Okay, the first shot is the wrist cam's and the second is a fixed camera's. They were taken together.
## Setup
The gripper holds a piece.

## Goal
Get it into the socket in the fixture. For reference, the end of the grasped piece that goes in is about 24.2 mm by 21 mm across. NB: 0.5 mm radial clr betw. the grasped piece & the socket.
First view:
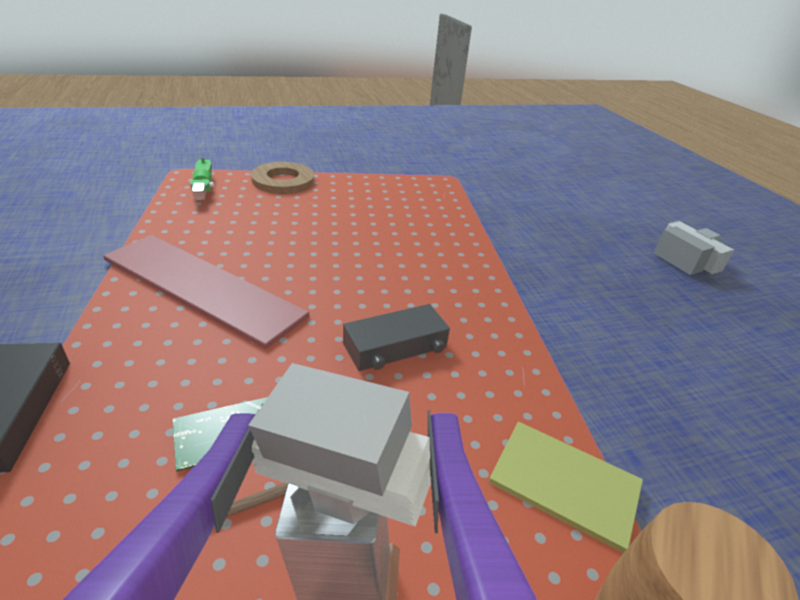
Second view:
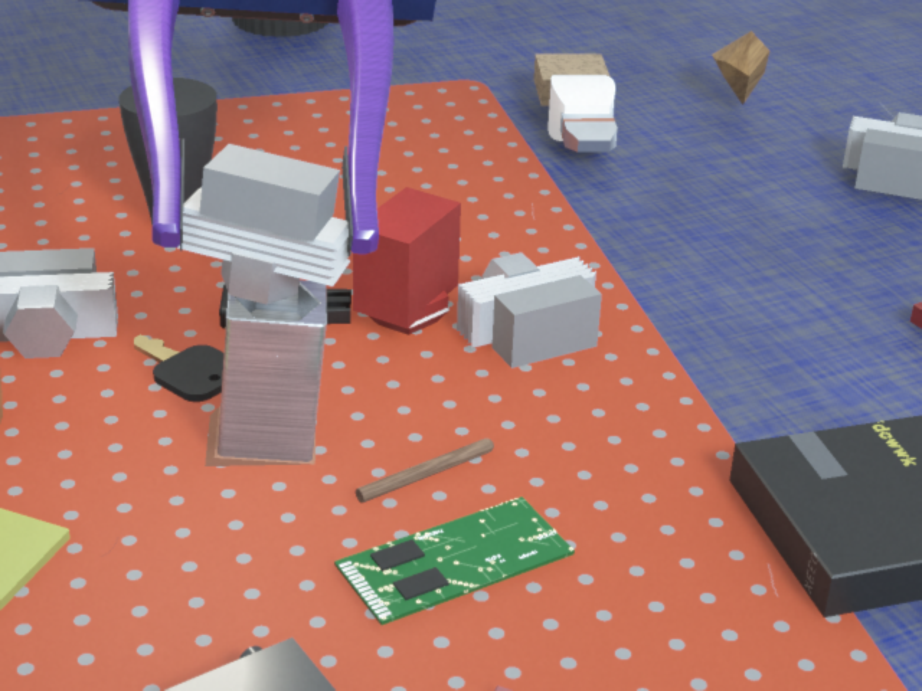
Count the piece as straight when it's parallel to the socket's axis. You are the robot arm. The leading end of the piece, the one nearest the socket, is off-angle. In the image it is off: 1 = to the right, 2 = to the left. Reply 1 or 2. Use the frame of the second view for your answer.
2

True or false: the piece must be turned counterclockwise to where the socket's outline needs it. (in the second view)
True

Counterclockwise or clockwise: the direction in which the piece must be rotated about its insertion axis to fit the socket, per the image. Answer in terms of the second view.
counterclockwise

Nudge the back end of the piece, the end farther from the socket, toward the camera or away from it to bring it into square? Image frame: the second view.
Toward the camera

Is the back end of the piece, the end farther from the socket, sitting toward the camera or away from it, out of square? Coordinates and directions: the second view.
Away from it

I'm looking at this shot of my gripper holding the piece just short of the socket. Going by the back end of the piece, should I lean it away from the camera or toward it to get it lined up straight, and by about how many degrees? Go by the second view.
Toward the camera, 4°

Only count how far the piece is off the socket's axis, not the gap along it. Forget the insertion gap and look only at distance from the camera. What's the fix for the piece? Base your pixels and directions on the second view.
Move it away from the camera.

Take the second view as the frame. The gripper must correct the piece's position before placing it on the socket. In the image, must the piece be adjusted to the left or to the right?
To the right
